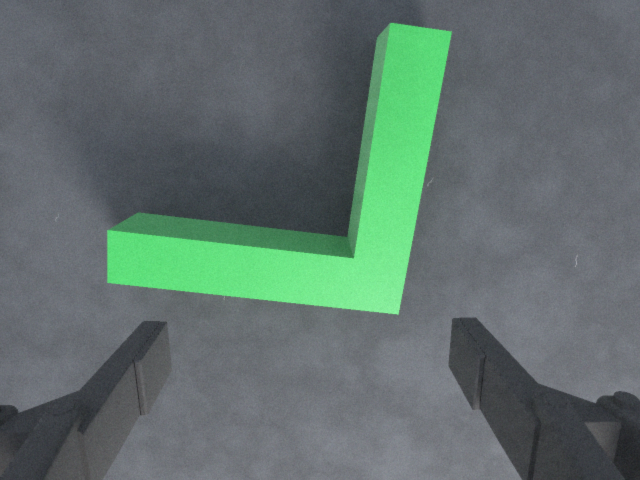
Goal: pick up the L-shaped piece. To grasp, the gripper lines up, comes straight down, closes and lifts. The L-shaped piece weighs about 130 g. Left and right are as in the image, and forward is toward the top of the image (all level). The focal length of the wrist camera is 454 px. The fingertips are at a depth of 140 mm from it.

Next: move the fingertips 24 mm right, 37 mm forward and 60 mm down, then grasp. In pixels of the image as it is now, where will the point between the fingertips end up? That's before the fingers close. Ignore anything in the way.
(367, 191)

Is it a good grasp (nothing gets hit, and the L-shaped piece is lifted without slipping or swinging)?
Yes

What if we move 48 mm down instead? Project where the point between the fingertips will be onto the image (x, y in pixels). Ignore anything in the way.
(310, 285)

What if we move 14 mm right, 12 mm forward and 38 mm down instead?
(345, 265)
